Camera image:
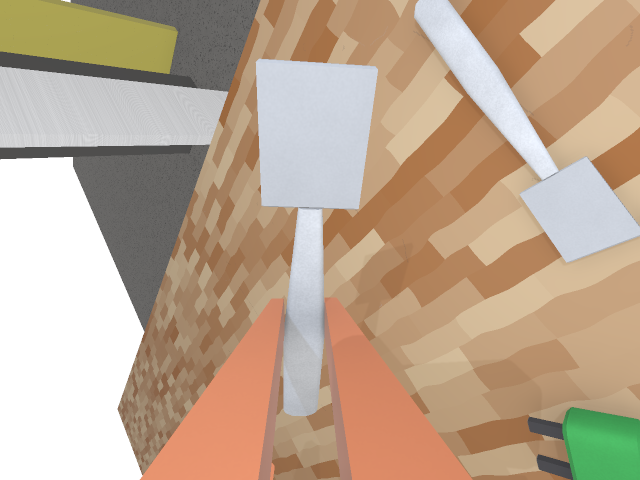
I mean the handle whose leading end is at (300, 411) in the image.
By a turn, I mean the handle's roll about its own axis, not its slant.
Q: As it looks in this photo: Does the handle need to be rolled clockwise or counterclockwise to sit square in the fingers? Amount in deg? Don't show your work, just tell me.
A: 0 degrees
